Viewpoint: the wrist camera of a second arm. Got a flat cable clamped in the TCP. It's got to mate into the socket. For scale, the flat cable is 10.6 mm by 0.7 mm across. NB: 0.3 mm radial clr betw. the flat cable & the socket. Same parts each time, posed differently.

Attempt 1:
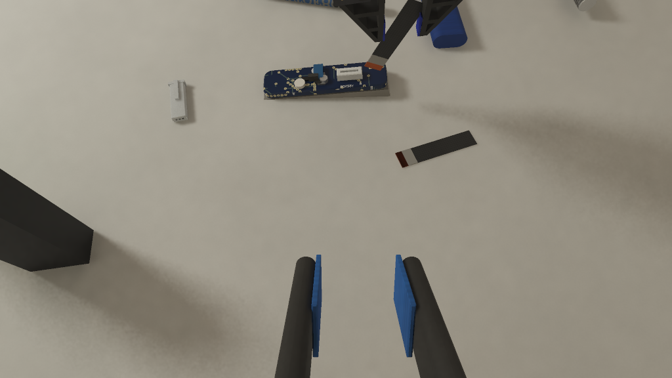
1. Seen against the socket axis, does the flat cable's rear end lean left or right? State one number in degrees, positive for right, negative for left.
+28
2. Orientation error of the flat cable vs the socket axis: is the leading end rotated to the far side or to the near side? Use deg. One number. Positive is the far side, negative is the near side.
0
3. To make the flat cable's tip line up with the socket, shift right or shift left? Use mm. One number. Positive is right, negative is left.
-14
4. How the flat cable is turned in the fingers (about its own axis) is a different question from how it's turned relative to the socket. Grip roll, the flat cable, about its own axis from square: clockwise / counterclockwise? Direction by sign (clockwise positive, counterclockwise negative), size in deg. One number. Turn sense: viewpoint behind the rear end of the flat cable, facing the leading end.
+2
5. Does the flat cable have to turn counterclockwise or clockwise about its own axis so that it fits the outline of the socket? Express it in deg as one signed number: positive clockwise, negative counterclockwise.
+1
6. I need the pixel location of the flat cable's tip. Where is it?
(372, 68)
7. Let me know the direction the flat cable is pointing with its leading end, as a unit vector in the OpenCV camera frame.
[-0.39, 0.42, 0.82]

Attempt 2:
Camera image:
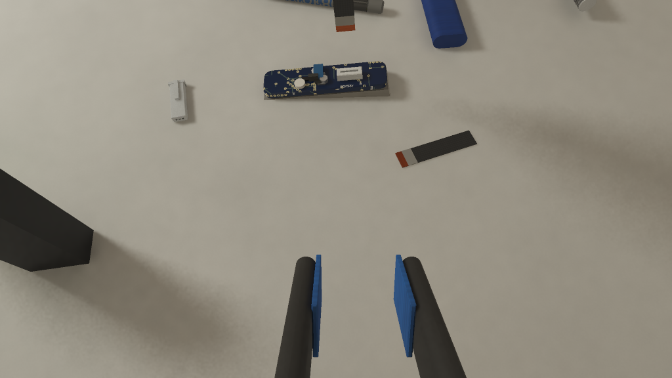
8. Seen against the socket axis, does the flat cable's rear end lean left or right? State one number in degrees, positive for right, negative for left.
0
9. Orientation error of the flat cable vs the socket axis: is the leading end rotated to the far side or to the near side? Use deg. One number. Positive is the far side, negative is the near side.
0
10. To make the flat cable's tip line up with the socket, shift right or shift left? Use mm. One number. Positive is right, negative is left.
0
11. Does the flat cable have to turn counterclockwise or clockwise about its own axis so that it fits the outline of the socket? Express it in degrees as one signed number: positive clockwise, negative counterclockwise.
0
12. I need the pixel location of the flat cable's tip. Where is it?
(345, 30)
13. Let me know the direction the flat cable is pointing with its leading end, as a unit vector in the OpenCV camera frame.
[0.09, 0.45, 0.89]

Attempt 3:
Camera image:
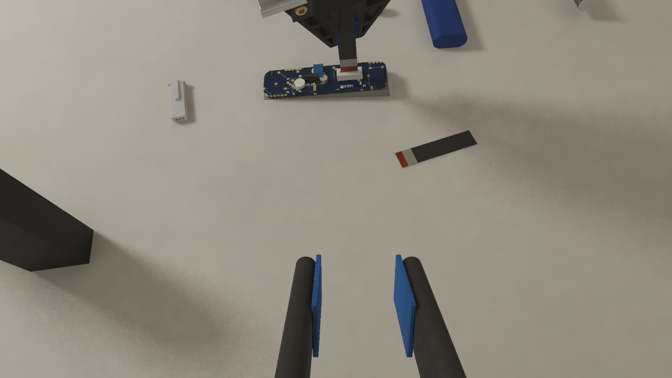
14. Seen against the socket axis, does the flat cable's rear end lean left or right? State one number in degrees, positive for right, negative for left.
0
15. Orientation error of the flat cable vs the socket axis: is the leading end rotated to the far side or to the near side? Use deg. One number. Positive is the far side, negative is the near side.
0
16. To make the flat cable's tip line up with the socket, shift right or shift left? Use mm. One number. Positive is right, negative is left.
0
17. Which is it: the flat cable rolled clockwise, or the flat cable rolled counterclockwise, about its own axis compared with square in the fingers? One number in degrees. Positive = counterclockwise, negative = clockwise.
-19
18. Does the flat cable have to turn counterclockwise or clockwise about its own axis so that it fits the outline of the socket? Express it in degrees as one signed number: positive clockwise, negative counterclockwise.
0
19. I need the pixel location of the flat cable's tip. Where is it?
(349, 70)
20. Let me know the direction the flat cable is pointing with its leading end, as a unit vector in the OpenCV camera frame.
[0.10, 0.45, 0.89]

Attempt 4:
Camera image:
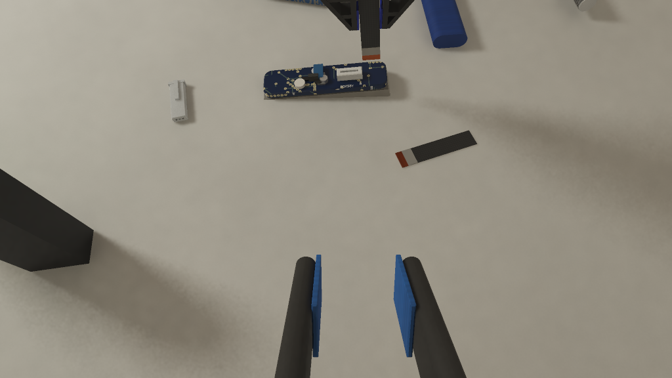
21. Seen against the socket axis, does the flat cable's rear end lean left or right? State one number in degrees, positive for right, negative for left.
-1
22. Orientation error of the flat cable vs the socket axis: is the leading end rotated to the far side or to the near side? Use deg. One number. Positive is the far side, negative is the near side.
+3
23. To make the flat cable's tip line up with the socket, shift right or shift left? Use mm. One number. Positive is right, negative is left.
-14
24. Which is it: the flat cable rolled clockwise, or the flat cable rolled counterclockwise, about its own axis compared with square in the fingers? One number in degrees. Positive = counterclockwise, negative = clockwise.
0
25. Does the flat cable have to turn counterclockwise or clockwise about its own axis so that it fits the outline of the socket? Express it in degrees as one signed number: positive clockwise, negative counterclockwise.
-2
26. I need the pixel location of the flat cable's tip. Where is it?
(371, 59)
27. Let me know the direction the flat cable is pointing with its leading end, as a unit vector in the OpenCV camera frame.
[0.11, 0.40, 0.91]

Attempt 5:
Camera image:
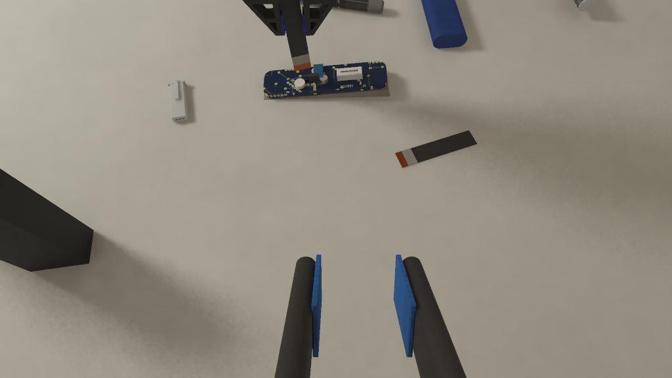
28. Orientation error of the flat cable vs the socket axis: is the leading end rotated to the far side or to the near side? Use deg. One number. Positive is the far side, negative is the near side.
-8
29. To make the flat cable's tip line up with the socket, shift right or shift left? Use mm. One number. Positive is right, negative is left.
+28
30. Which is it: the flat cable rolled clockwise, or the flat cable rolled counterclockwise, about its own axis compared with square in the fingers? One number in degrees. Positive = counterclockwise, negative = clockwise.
+12
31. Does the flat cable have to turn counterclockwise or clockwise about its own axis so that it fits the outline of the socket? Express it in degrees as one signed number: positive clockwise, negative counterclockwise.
+12
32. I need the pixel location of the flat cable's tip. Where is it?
(302, 69)
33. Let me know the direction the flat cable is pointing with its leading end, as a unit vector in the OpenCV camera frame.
[0.09, 0.57, 0.82]

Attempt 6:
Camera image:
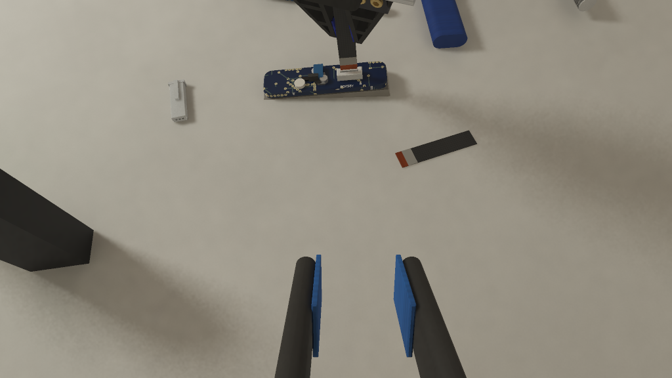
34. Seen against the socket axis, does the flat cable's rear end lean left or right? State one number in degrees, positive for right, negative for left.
0
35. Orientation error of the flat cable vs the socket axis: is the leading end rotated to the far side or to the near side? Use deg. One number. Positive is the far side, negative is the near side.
0
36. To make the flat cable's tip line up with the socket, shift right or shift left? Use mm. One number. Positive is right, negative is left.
0
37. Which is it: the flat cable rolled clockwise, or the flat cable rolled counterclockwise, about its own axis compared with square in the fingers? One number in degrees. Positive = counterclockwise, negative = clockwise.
+26
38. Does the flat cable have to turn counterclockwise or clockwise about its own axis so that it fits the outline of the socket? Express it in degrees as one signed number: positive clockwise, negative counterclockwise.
0
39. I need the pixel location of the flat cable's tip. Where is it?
(349, 69)
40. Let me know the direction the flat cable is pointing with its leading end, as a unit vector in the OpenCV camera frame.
[0.10, 0.45, 0.89]

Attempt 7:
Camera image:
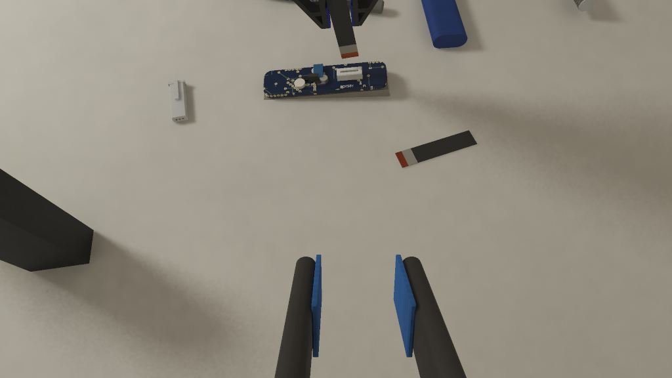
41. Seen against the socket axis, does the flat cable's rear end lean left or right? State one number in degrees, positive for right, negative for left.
-7
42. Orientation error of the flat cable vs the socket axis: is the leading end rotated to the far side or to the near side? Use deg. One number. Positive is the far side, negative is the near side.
0
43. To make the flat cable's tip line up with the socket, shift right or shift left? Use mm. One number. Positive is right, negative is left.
-1
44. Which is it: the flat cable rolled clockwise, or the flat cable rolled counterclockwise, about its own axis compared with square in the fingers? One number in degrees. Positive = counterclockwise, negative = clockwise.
0
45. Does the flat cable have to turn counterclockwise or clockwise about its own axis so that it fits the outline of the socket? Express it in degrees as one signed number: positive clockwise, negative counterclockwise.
-2
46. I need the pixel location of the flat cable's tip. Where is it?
(350, 57)
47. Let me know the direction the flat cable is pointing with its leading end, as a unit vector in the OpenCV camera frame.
[0.21, 0.43, 0.88]
